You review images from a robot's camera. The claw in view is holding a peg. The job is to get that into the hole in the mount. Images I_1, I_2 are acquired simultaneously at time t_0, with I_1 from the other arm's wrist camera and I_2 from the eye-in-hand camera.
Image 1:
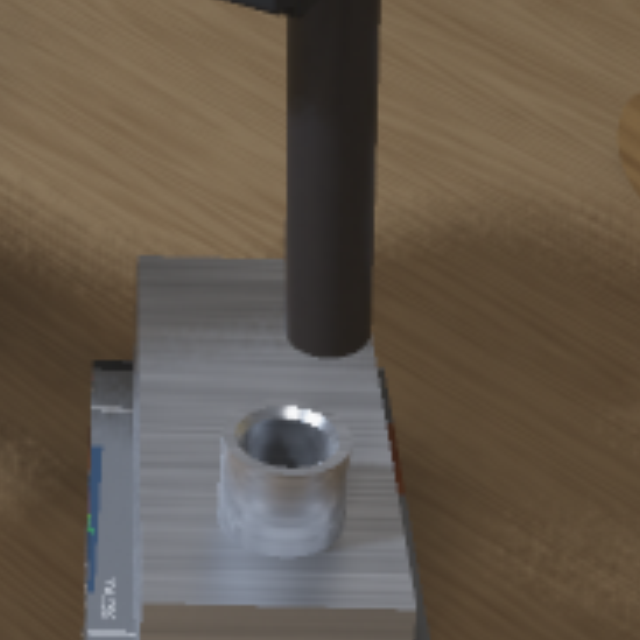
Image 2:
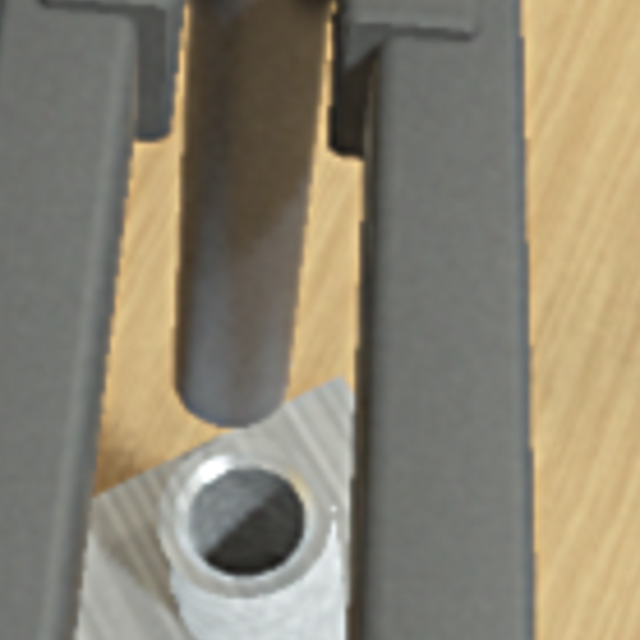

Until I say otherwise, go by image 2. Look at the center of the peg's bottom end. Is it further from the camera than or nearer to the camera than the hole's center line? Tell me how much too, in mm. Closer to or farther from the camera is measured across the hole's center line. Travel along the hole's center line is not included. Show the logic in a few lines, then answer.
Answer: Image 2: tip at x=230, y=376, hole at x=244, y=516
Image 1: tip at x=328, y=330, hole at x=287, y=436
Let g be the gap along the axis, d the offset away from image 2's camera, and s the offset to the right in image 2
s ≈ 0.9 mm
In image 2 it looks 10.2 mm out along the axis: 0.47 g + 0.88 d = 10.2
In image 1 it looks 11.3 mm out along the axis: 0.82 g - 0.11 d - 0.56 s = 11.3
Solving: g = 14.9 mm, d = 3.6 mm
Answer: Further, 3.6 mm
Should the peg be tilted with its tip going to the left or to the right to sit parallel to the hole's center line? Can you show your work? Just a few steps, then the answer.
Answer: Tip at x=230, y=376
30 mm back along its center line: x=248, y=141
If it were straight, that would be at x=187, y=139
The difference has a component of 60.2 px to the right
At about 15.1 px/mm, that's 60.2 / 15.1 = 4.0 mm
Its back end leans asin(4.0 / 30) = 8° that way, so its tip points to the left
Answer: Right
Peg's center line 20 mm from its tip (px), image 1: x=330, y=175
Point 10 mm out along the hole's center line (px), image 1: x=293, y=358
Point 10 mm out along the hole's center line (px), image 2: x=232, y=453
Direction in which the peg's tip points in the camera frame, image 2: [-0.01, 0.67, 0.74]
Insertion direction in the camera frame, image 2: [0.12, 0.67, 0.73]
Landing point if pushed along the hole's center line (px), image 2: x=248, y=473
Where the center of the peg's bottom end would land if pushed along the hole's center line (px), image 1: x=318, y=448
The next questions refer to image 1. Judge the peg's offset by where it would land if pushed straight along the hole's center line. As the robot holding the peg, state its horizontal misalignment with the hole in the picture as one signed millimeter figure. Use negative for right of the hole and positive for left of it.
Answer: -3.4 mm
